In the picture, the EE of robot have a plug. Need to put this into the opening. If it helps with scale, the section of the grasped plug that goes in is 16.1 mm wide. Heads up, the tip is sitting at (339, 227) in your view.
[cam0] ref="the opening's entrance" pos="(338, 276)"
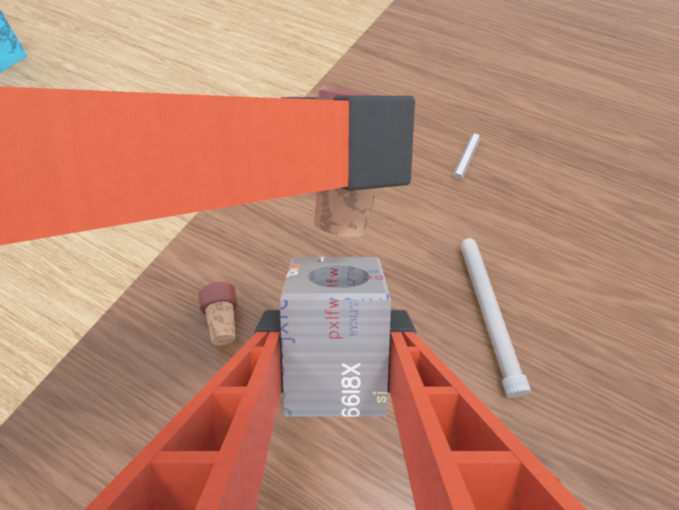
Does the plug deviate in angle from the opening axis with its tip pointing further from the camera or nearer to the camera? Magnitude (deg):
1° further
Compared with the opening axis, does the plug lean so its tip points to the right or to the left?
Left
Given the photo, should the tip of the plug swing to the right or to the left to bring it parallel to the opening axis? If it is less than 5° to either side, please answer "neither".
Right
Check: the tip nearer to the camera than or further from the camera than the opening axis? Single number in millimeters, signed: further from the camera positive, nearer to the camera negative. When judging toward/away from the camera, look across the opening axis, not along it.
3.2
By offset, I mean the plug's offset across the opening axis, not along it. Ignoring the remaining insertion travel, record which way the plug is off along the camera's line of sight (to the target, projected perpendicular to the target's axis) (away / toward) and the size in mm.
Away, 3.2 mm
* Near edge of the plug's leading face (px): (339, 235)
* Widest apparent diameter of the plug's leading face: 51 px
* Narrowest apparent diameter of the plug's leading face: 14 px
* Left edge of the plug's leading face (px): (313, 223)
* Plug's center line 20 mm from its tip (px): (354, 151)
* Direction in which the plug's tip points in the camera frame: [-0.19, 0.93, 0.33]
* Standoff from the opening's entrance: 12.3 mm
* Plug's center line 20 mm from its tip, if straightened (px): (339, 150)
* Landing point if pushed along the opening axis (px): (339, 271)
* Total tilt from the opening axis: 11°
